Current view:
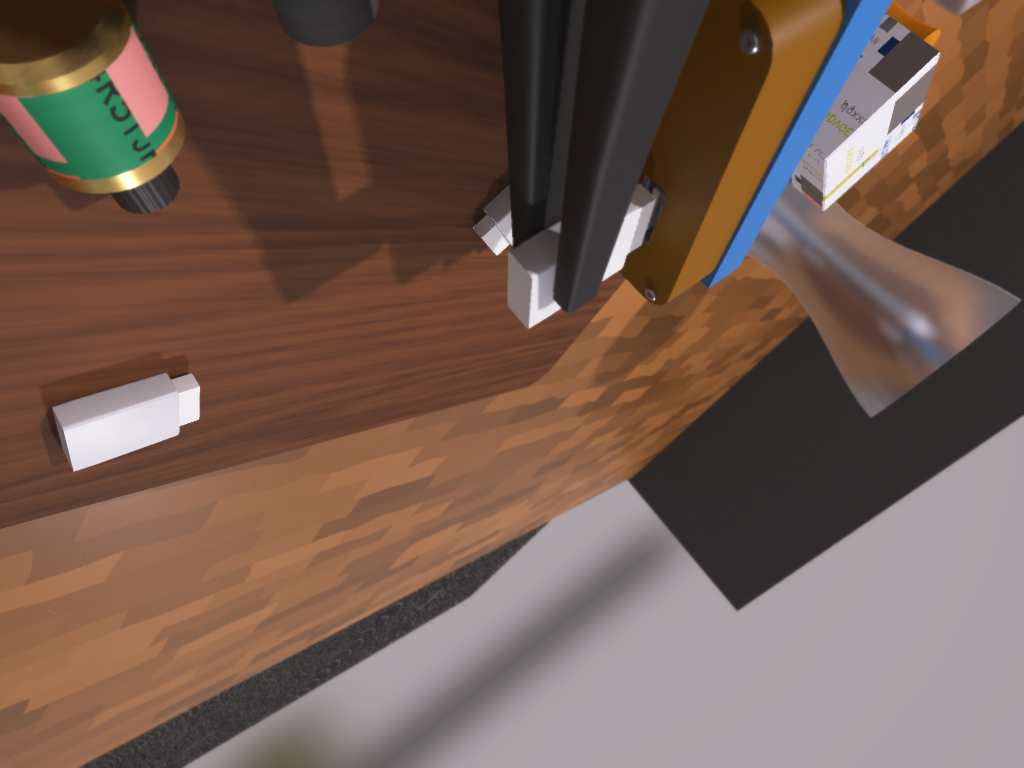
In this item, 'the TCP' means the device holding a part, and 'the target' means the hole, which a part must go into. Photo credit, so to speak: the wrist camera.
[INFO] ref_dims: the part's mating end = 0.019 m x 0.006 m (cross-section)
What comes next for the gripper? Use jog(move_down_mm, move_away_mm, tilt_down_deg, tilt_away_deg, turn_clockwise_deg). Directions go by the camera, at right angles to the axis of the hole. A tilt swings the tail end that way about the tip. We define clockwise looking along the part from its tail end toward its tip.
jog(0.1, 0.0, 0, 0, 0)
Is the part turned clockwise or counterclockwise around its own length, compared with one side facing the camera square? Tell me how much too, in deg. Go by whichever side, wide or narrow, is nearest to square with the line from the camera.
26° counterclockwise
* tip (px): (641, 215)
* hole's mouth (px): (647, 211)
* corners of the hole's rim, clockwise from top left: (646, 177), (665, 194), (648, 243), (632, 226)
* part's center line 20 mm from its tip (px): (580, 253)
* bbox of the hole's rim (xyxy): [632, 177, 665, 243]
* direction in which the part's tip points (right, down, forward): [0.81, -0.54, 0.24]
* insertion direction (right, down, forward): [0.81, -0.54, 0.24]
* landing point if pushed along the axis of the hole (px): (647, 211)
